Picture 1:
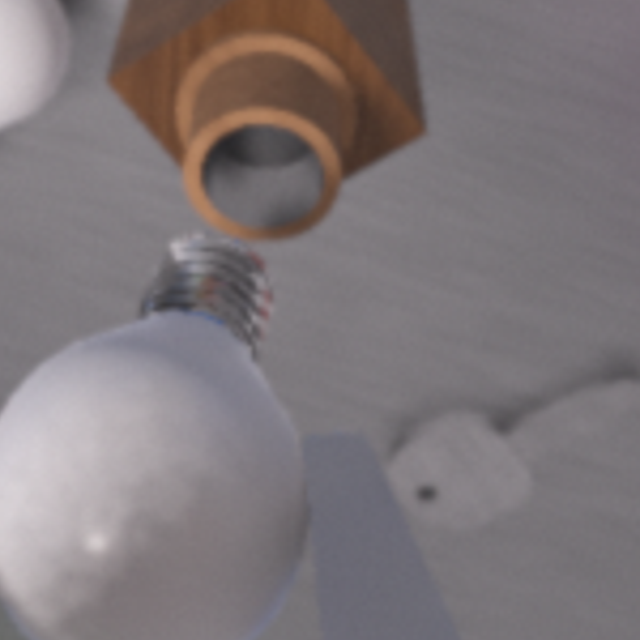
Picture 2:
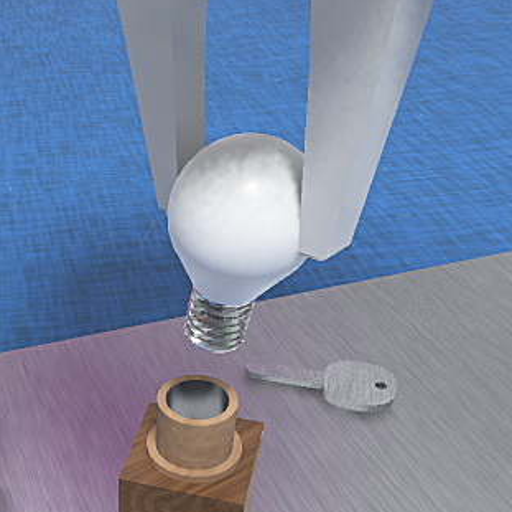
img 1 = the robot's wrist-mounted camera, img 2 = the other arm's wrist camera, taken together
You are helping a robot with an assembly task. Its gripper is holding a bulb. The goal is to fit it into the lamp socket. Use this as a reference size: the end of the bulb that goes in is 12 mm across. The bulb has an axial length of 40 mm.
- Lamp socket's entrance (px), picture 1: (261,176)
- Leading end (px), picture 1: (216,280)
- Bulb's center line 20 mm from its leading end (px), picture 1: (166,431)
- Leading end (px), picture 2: (213,333)
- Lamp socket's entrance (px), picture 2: (197,399)
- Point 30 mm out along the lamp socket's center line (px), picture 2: (206,278)
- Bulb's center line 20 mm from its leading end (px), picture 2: (235,248)
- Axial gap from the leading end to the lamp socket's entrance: 19.4 mm
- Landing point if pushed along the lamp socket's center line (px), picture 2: (206,409)
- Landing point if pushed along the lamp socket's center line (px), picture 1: (227,170)
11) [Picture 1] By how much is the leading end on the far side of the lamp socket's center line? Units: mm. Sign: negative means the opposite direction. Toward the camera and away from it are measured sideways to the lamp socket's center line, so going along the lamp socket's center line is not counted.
-0.5
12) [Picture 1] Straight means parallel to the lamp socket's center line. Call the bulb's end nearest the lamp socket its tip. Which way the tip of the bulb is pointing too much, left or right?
It points too much to the right.
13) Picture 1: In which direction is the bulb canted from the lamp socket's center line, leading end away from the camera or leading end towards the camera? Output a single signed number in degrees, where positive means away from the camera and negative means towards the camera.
-2
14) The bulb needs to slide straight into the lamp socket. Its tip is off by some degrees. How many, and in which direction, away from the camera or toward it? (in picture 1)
2 degrees, toward the camera.
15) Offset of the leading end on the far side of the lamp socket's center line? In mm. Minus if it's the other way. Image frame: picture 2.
-3.1
